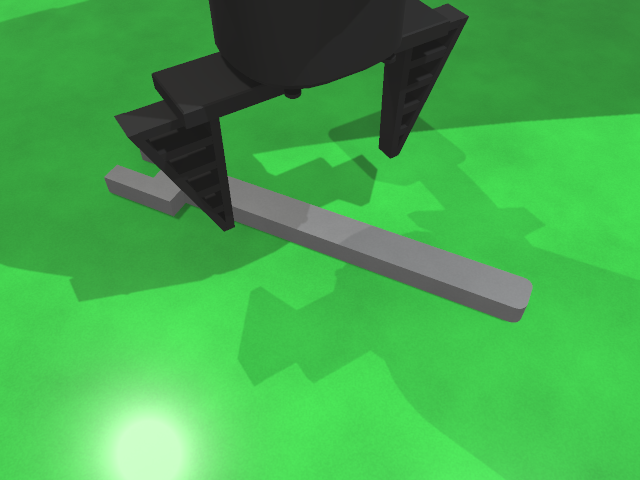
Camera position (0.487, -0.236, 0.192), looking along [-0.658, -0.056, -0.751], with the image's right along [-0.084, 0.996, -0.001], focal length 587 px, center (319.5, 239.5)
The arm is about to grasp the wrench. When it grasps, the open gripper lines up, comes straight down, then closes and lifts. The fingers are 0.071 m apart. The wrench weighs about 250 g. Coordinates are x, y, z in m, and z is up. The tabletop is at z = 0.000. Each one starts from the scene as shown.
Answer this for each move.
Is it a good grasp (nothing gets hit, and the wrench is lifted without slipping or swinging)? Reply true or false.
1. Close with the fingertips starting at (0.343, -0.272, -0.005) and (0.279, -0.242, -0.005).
false
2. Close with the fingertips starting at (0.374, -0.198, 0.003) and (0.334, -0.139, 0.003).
false
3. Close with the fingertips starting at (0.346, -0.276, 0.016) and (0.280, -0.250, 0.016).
false
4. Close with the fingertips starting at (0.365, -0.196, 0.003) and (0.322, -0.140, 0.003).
false
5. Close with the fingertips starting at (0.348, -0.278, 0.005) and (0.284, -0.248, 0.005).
true
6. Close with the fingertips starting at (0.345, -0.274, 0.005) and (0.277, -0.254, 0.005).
true
